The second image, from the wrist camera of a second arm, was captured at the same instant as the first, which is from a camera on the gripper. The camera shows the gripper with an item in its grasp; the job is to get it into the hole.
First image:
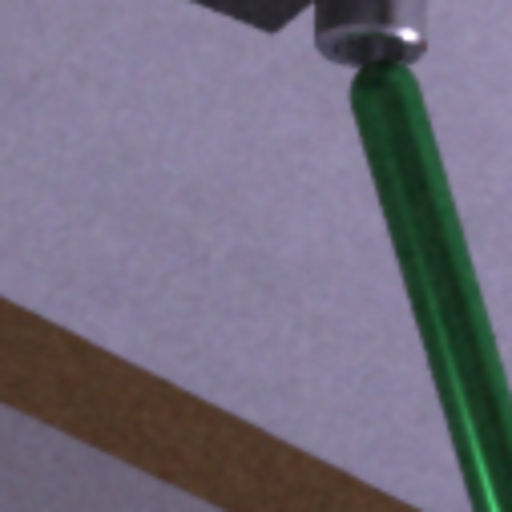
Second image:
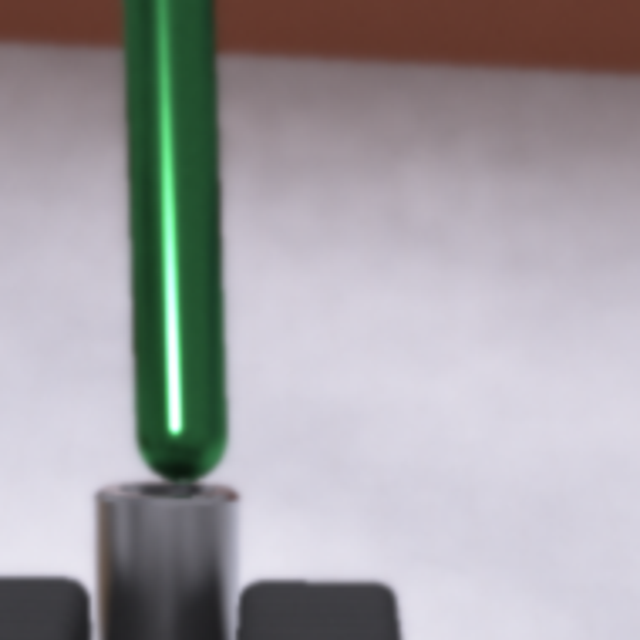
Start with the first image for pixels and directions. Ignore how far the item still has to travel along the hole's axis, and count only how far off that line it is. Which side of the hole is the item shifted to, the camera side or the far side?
The far side, 1.1 mm.

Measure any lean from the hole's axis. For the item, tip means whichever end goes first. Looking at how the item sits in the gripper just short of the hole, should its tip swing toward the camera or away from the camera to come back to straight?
Its tip should swing 5° away from the camera.

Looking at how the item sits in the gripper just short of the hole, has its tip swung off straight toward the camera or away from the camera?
Its tip has swung 5° toward the camera.

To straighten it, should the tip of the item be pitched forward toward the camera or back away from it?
The tip should be pitched back away from the camera.

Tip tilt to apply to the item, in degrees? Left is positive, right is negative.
-17°

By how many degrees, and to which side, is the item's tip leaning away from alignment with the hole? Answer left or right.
17 degrees, left
